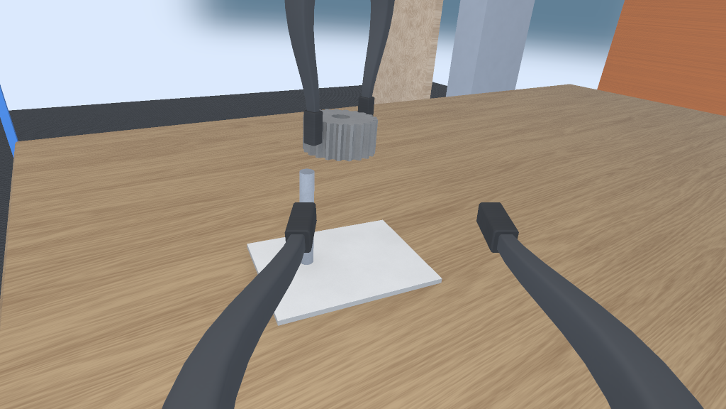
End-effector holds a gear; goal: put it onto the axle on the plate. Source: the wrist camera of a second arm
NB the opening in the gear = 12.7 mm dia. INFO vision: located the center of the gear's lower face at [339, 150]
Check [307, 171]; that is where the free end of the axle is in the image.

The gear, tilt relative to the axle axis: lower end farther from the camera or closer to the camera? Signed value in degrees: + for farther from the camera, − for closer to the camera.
-3
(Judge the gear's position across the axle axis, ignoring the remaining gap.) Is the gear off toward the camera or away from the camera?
away from the camera
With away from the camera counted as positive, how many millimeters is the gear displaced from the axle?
21 mm
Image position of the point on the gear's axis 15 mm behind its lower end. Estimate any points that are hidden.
[340, 128]
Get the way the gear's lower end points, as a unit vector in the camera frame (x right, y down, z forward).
[-0.07, 0.92, 0.39]
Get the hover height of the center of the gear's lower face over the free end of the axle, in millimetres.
8
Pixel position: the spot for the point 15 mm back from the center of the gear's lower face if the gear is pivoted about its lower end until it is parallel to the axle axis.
[339, 129]
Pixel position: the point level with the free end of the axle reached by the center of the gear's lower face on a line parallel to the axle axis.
[338, 161]
